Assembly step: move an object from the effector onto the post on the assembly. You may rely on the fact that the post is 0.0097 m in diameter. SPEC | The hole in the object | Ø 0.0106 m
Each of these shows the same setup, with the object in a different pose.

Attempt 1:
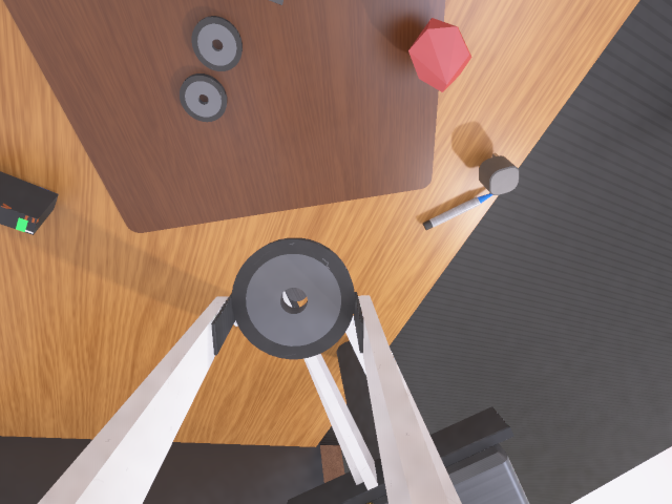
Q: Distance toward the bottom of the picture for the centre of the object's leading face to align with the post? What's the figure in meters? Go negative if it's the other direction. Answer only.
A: 0.0000
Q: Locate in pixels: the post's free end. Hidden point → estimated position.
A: (297, 290)
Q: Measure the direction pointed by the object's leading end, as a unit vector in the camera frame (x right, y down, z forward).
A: [-0.04, -0.14, 0.99]

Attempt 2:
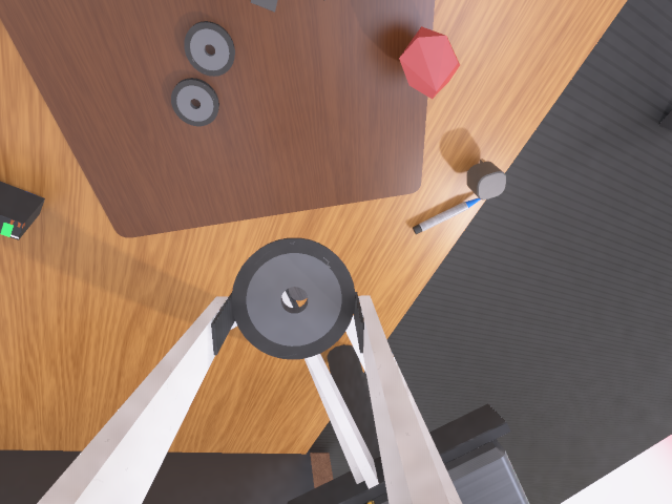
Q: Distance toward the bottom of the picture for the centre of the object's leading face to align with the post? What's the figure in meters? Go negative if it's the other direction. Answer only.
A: -0.0001
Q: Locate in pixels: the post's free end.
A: (299, 289)
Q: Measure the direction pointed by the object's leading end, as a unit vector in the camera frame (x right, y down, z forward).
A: [-0.12, -0.11, 0.99]

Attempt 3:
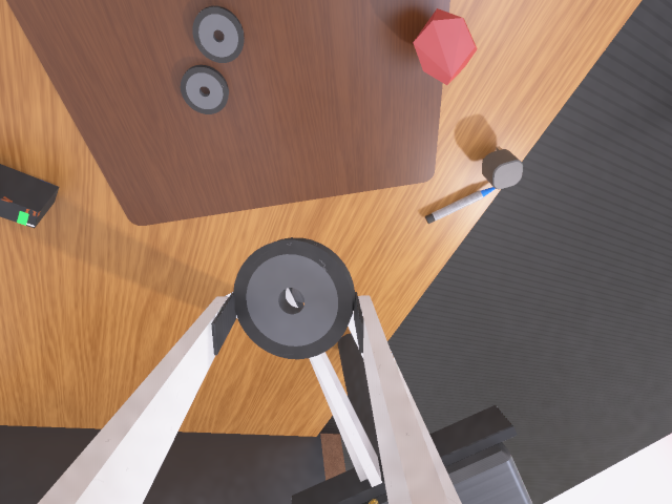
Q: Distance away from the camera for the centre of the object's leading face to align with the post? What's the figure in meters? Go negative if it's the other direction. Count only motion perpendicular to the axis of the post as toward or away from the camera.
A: 0.0003
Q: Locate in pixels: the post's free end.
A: (303, 291)
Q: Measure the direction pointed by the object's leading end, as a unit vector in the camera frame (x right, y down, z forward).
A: [0.15, -0.16, 0.98]
